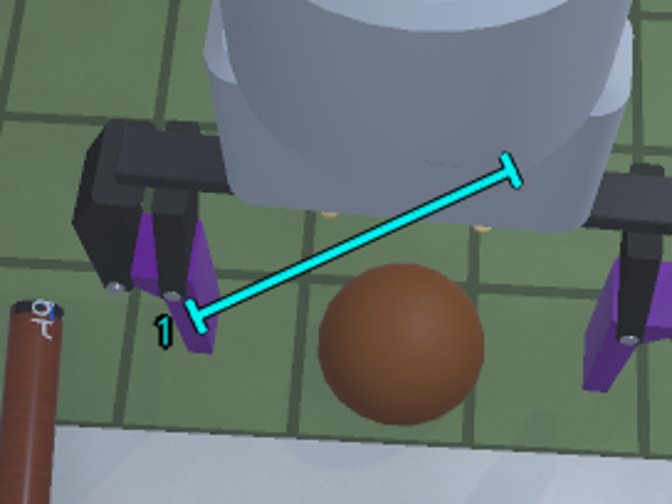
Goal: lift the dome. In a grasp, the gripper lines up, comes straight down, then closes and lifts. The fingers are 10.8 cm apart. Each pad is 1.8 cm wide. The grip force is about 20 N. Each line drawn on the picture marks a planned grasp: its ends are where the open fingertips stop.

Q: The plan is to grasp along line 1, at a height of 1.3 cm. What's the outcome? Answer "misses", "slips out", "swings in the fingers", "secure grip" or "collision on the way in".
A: misses
